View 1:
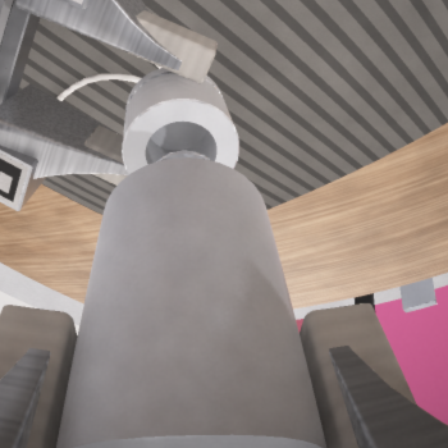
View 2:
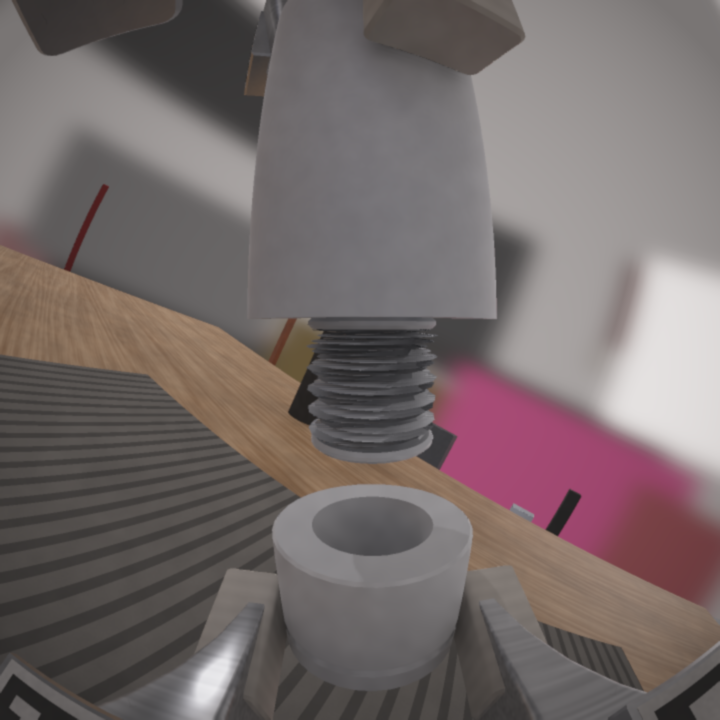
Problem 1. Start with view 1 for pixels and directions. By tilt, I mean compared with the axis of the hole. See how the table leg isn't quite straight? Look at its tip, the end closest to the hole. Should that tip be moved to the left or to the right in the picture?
Left

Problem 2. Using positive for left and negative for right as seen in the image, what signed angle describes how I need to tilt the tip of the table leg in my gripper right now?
3.5°

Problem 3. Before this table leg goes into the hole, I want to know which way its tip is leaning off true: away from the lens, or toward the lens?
Away from the lens

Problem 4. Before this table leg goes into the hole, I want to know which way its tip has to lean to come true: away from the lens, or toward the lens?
Toward the lens
